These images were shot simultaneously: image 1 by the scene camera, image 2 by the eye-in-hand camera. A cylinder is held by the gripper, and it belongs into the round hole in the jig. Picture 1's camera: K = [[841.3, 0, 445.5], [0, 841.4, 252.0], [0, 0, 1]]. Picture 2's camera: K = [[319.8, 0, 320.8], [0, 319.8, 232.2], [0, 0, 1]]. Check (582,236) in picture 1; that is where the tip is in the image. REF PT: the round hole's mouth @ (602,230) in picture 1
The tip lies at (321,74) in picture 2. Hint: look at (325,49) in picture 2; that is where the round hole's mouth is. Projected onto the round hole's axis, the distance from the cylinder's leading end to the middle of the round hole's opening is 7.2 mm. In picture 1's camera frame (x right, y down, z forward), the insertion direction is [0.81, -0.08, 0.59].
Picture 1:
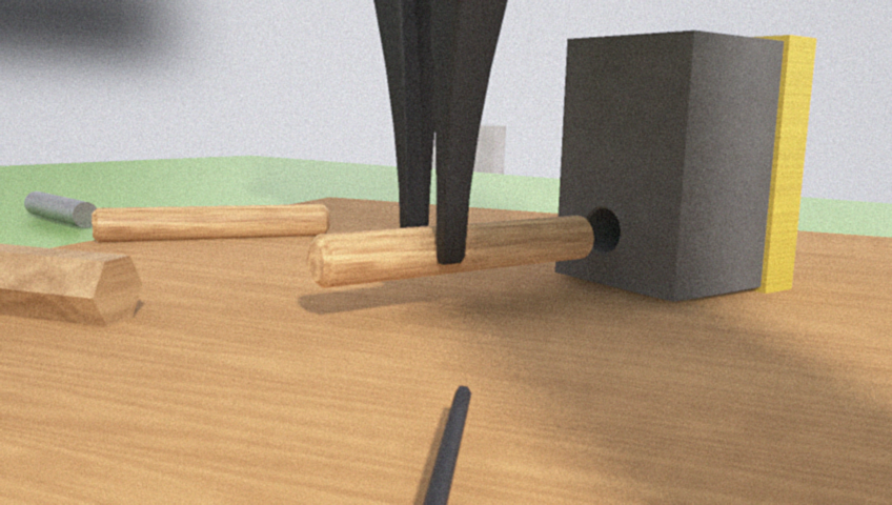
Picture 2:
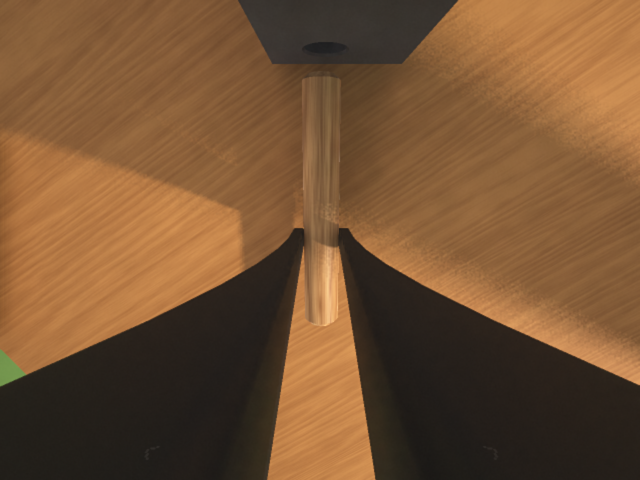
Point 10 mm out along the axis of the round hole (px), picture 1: (579,232)
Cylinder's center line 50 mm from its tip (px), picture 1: (453,248)
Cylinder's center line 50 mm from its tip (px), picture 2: (321,218)
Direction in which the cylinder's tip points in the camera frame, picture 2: [0.00, -0.97, -0.24]
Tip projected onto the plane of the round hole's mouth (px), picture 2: (321,51)
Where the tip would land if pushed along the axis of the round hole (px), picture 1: (598,235)
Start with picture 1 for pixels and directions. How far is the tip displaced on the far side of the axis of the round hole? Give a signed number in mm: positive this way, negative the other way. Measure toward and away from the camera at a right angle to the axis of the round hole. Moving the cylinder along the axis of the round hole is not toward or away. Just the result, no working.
1.7
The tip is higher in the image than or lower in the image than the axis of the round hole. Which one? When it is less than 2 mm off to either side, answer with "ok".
ok
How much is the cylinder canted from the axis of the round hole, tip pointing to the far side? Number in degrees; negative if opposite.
-0.1
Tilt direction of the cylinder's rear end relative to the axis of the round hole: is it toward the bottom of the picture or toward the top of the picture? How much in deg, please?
Down, 0.1°
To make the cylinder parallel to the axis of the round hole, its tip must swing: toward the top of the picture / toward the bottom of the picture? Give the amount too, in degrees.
Down, 0.1°
